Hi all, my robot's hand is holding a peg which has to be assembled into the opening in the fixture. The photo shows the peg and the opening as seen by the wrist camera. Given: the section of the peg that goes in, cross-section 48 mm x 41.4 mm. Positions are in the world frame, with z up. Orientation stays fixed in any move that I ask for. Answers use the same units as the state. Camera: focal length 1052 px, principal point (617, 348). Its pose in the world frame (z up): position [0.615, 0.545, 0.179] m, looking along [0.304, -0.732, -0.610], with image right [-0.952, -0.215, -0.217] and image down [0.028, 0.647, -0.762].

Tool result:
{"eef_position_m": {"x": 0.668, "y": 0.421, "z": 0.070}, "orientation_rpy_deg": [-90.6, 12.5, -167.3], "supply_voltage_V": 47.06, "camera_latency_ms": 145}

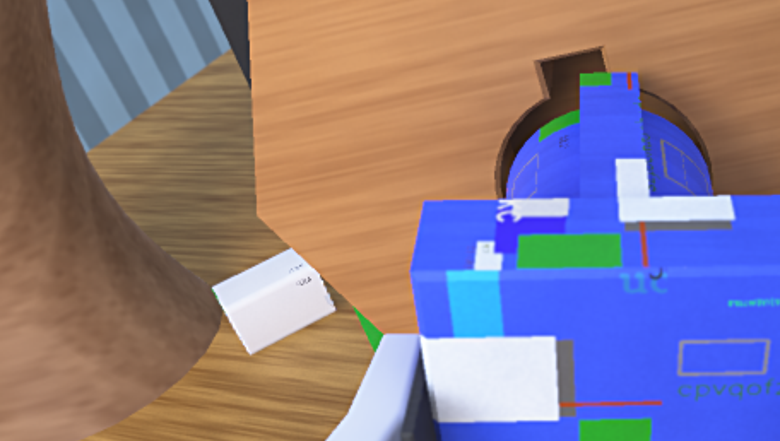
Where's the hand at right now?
{"x": 0.668, "y": 0.421, "z": 0.070}

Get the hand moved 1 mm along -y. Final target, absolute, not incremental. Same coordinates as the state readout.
{"x": 0.668, "y": 0.420, "z": 0.070}
